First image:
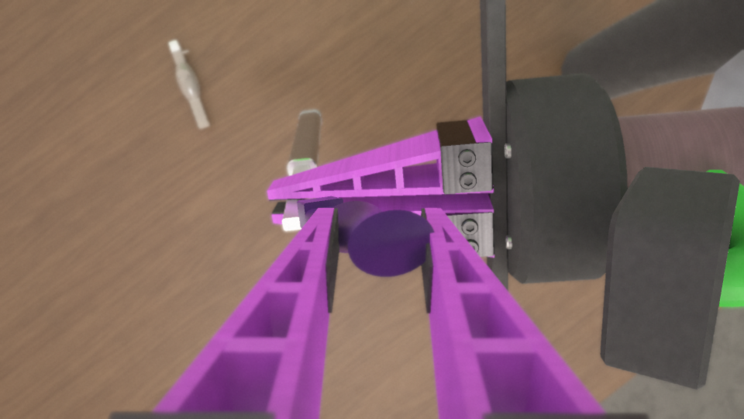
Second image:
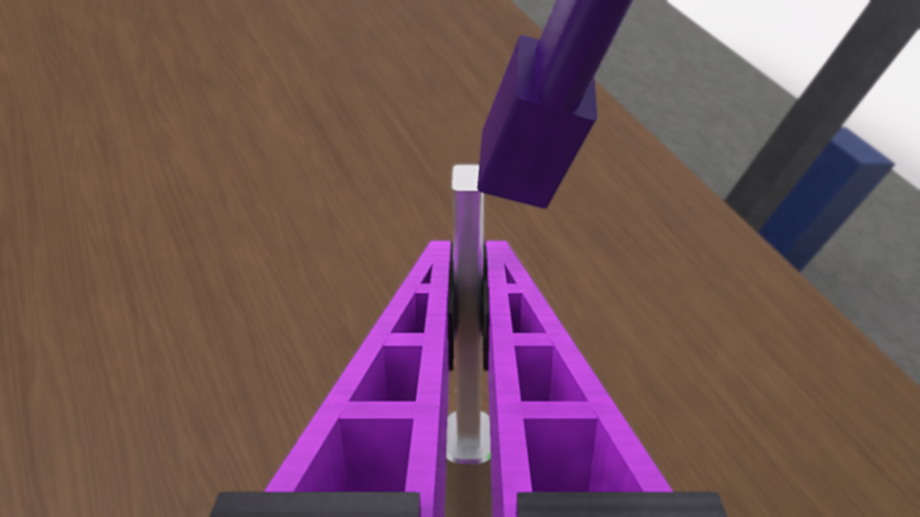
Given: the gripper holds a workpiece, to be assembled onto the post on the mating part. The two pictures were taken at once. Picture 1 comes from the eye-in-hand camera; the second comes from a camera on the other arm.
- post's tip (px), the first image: [293, 223]
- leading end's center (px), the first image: [316, 212]
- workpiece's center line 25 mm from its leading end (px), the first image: [332, 218]
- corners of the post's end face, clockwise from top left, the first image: [281, 218], [303, 216], [305, 228], [283, 231]
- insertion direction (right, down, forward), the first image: [-0.08, -0.39, 0.92]
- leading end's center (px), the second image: [513, 168]
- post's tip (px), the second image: [468, 177]
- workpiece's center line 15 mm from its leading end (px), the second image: [556, 76]
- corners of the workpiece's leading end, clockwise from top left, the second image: [481, 129], [547, 147], [547, 211], [475, 193]
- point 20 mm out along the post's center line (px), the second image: [468, 40]
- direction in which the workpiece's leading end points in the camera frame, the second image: [-0.28, 0.59, 0.76]
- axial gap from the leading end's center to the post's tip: 6 mm
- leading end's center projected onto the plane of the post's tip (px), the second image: [511, 210]
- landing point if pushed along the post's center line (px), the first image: [317, 204]
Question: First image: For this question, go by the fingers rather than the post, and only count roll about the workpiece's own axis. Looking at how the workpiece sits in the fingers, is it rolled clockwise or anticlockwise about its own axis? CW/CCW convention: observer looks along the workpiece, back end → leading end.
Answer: anticlockwise
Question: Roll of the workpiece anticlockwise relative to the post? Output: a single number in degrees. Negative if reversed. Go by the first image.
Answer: -2
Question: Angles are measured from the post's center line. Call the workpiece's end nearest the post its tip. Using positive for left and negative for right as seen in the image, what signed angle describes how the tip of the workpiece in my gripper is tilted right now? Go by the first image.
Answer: 9°
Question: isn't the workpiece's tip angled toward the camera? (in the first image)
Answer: no
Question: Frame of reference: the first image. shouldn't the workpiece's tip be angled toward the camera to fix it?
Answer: yes
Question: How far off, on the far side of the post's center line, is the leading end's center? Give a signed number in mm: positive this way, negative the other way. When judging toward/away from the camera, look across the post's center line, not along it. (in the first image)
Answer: -8
